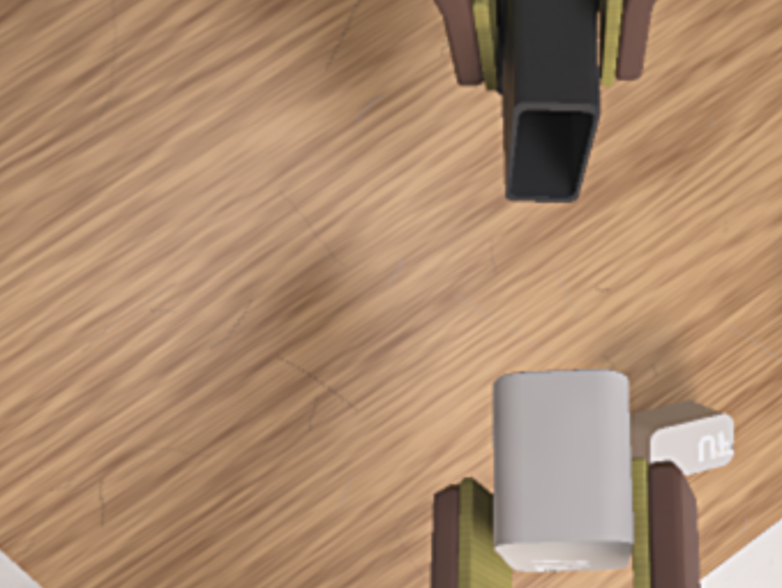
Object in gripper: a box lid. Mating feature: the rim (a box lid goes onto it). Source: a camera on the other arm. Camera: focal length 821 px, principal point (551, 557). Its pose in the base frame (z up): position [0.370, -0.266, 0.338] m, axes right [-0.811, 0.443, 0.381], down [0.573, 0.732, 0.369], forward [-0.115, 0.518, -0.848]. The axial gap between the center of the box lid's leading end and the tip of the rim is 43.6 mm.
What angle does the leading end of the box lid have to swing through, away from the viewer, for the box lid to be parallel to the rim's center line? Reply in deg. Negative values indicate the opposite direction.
-1.7
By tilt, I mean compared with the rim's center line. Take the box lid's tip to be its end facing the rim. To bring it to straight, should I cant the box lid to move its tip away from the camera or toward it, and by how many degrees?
Tip toward the camera, 1.7°
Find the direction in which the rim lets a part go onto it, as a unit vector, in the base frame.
[-0.55, -0.69, -0.47]
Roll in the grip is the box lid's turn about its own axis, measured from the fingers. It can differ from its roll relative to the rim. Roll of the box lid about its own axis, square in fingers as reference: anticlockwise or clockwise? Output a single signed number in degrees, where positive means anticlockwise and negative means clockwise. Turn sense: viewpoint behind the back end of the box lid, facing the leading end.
-14.4
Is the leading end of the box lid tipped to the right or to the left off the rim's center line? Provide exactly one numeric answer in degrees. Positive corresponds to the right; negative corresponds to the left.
+1.0
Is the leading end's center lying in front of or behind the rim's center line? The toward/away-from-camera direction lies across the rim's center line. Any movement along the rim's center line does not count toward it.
In front
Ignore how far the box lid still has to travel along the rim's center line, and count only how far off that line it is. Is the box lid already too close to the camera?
Yes
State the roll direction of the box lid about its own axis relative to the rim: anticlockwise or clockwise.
Anticlockwise
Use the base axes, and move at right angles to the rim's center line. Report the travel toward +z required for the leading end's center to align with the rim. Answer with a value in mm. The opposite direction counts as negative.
-4.8
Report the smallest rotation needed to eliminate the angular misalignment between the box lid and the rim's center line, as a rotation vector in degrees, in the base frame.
[-1, 0, 1]
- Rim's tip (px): (549, 157)
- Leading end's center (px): (564, 407)
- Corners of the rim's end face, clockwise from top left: (514, 101), (603, 104), (577, 203), (504, 201)
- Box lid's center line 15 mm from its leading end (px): (566, 505)
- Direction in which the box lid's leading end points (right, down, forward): [-0.02, -0.99, 0.13]
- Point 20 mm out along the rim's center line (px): (554, 275)
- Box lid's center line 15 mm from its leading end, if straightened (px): (568, 505)
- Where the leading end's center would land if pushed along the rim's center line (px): (552, 136)
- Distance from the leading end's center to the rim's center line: 5.7 mm
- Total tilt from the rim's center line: 1.9 degrees
